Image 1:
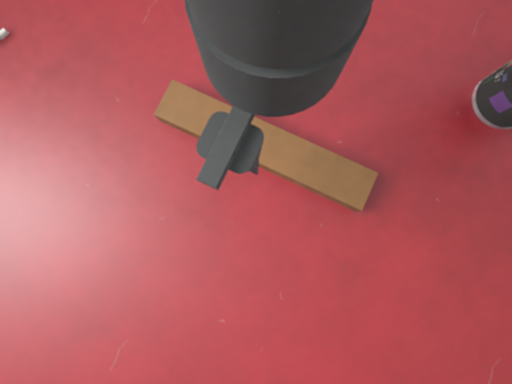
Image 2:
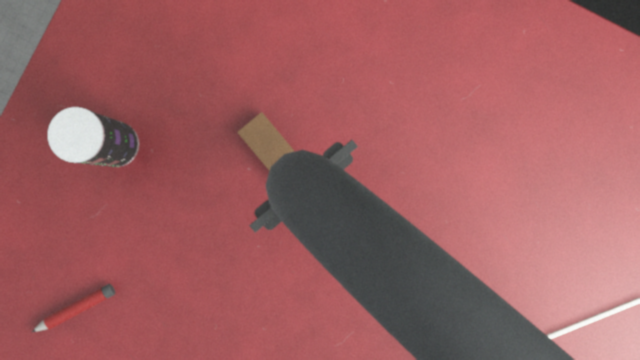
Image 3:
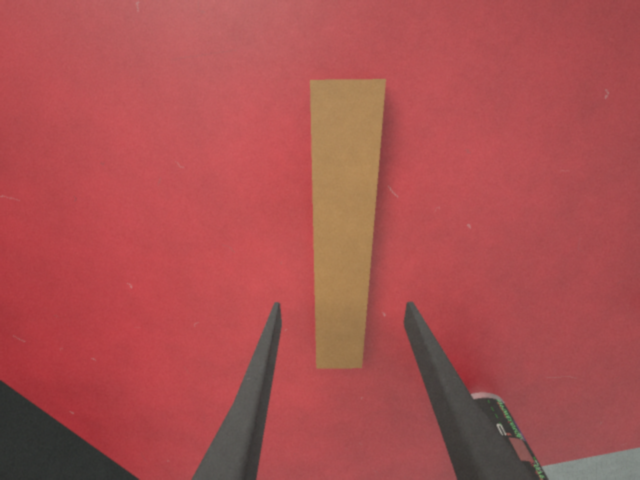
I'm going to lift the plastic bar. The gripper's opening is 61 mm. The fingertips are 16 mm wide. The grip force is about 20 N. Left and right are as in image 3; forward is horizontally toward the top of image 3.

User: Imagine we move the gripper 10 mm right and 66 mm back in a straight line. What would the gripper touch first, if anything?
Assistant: Nothing
